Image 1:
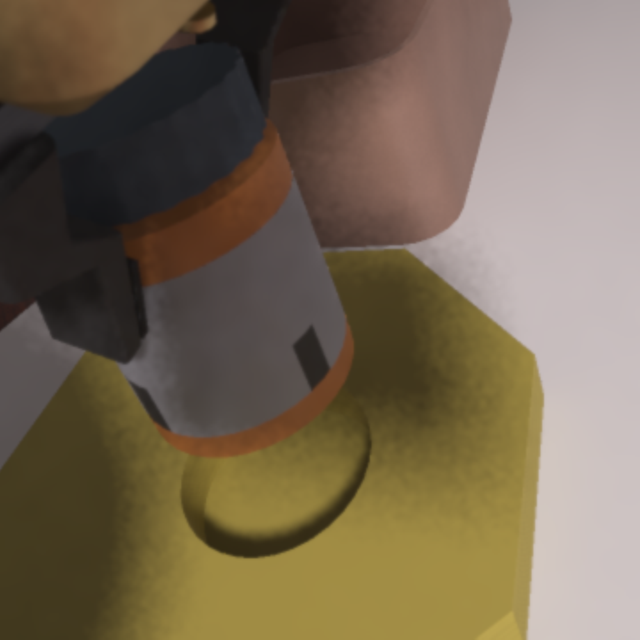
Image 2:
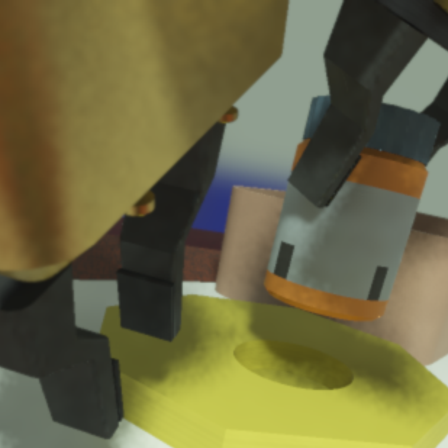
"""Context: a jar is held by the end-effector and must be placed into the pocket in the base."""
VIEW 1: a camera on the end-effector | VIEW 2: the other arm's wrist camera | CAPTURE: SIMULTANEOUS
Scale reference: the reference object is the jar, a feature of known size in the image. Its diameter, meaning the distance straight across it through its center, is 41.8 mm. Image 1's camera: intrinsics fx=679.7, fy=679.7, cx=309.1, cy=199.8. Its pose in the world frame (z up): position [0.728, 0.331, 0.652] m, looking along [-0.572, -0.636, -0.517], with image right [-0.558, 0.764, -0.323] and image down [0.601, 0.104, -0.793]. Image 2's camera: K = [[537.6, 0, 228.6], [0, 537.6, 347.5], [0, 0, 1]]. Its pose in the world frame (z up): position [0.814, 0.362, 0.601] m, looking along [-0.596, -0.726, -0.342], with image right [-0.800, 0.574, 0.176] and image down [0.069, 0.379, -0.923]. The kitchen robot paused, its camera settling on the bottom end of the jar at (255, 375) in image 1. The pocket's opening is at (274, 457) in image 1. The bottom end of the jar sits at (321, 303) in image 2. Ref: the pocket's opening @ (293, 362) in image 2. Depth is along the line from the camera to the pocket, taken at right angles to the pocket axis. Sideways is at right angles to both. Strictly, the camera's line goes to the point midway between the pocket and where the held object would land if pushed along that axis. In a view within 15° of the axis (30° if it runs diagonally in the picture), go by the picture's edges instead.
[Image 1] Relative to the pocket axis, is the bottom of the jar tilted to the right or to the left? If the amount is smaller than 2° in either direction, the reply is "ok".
left

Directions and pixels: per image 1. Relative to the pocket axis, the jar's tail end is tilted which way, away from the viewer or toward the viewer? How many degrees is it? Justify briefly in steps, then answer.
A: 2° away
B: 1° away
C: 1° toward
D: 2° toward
If it were straight, the jar would be seen about 48° from end-on
It's seen about 50° from end-on
Its tail end leans 50 - 48 = 2° away from the viewer, so its bottom points toward the viewer
Answer: A

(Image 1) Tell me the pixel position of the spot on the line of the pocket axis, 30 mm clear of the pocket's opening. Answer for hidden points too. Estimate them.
(219, 363)

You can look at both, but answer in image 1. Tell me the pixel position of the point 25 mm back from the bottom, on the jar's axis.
(208, 277)

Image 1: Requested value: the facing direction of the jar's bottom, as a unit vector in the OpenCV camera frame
[0.30, 0.83, 0.48]

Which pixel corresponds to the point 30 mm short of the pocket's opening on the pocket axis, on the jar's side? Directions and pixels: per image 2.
(312, 281)

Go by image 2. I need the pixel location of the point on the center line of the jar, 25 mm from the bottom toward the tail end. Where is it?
(341, 230)

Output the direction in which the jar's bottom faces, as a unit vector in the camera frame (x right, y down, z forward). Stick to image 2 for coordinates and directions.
[-0.21, 0.93, 0.30]

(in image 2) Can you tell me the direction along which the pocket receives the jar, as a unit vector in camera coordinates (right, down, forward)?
[-0.18, 0.92, 0.34]

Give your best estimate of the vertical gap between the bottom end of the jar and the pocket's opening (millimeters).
23.1

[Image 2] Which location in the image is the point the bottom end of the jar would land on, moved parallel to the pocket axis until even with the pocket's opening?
(306, 364)

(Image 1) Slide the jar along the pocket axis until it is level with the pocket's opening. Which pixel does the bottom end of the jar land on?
(294, 445)

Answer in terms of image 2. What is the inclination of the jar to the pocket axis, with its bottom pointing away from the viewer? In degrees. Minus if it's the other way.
-3

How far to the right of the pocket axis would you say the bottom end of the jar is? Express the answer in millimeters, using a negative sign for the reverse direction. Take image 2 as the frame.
4.7

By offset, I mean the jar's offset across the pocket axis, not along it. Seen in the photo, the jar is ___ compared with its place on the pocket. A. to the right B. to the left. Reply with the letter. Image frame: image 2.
A
